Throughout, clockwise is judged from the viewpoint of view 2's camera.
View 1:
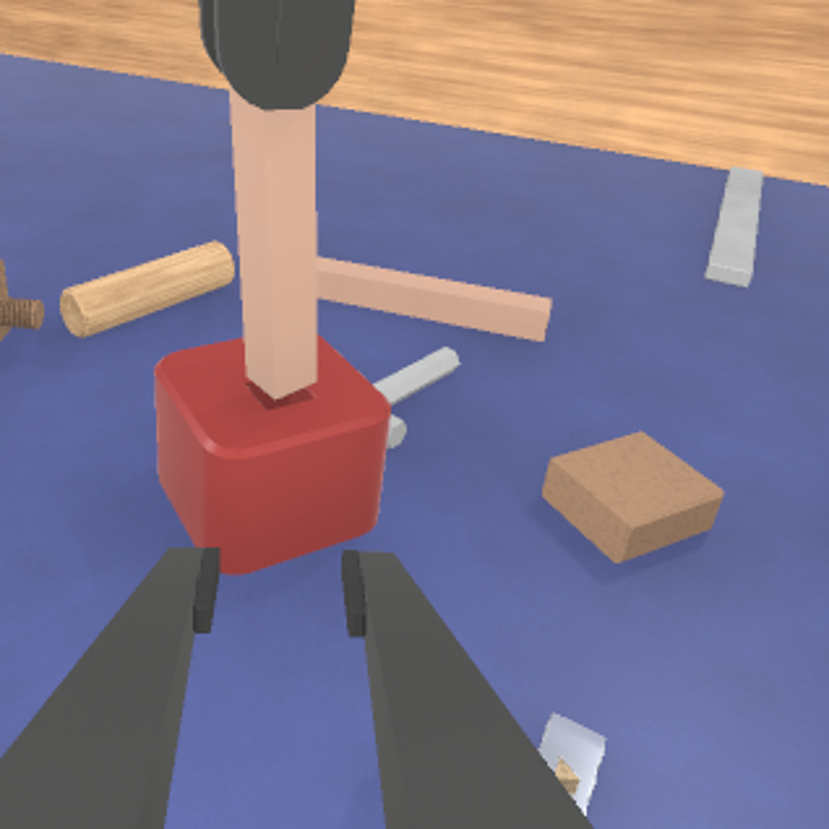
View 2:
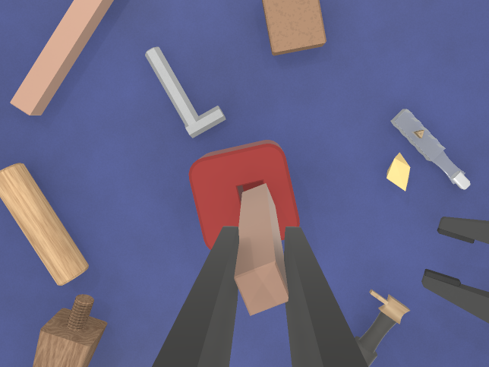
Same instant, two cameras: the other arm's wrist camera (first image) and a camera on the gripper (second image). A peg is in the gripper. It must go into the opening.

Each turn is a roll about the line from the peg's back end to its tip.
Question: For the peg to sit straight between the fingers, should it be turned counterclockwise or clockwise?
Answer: clockwise
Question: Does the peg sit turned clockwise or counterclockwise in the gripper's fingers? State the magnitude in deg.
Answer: counterclockwise, 22°
